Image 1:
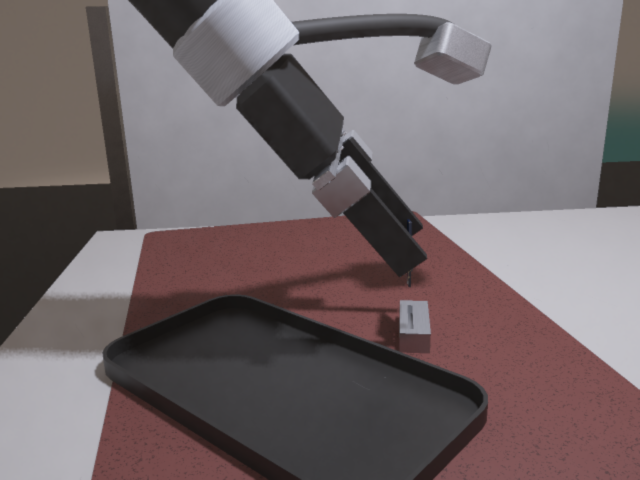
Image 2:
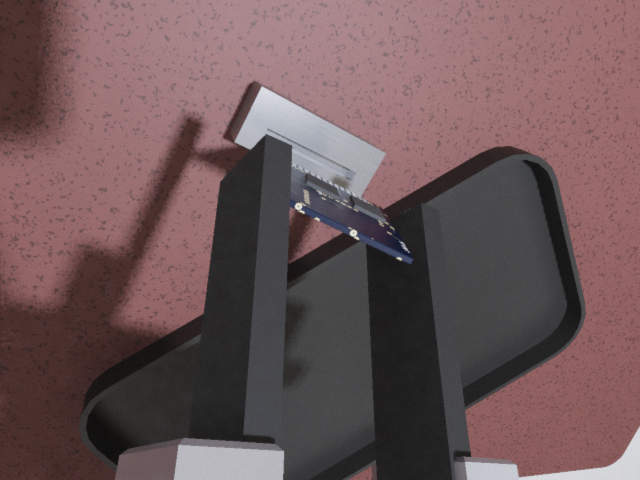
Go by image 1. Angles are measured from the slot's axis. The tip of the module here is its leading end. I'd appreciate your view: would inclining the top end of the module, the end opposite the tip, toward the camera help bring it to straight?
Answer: Yes
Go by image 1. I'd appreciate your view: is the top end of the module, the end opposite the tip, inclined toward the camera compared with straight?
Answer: No
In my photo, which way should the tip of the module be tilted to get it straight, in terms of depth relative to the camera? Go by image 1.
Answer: Away from the camera
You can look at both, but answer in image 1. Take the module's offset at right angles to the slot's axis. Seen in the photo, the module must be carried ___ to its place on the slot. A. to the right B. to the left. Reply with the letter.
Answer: A
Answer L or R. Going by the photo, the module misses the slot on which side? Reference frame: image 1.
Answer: L
